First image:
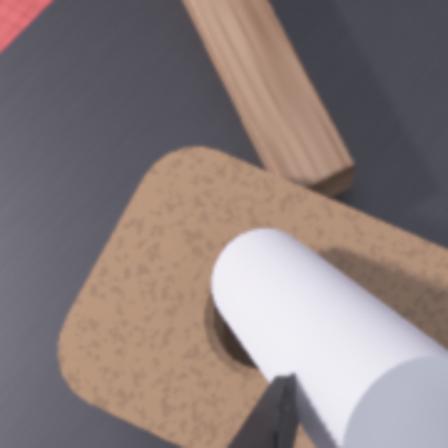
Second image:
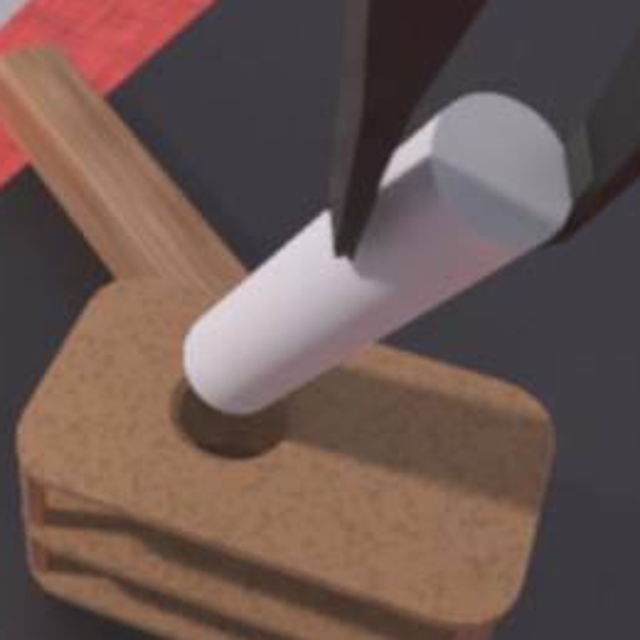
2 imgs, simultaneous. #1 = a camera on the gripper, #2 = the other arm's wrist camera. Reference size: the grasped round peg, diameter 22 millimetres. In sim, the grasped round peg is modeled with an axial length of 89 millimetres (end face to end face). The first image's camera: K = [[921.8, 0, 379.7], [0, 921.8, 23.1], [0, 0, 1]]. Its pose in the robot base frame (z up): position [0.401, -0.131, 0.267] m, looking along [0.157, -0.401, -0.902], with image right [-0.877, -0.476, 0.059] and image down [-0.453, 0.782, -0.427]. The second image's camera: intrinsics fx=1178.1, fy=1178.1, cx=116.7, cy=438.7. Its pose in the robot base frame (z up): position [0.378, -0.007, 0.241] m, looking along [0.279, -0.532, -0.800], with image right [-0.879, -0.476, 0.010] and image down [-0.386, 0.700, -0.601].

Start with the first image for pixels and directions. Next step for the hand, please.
Tilt the grasped round peg's tail end 17 deg left and 22 deg up in the image, pivoting on its tip. Shift the grasped round peg 6 mm down in the image. Then slide it straight in.
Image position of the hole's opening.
(265, 313)
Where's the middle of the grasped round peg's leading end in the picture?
(263, 279)
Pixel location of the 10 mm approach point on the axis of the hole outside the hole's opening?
(262, 307)
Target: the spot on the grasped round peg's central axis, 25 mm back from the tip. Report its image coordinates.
(292, 310)
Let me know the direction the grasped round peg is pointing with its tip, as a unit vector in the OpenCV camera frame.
[-0.35, 0.03, 0.94]
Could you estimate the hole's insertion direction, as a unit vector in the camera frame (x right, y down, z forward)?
[-0.06, 0.43, 0.90]
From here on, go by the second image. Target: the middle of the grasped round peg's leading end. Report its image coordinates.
(234, 361)
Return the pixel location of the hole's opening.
(234, 411)
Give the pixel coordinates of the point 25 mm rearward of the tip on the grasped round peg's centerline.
(289, 322)
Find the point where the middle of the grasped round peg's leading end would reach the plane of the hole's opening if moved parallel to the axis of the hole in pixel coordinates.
(231, 388)
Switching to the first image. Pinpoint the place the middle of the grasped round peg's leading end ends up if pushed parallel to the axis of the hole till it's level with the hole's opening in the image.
(265, 286)
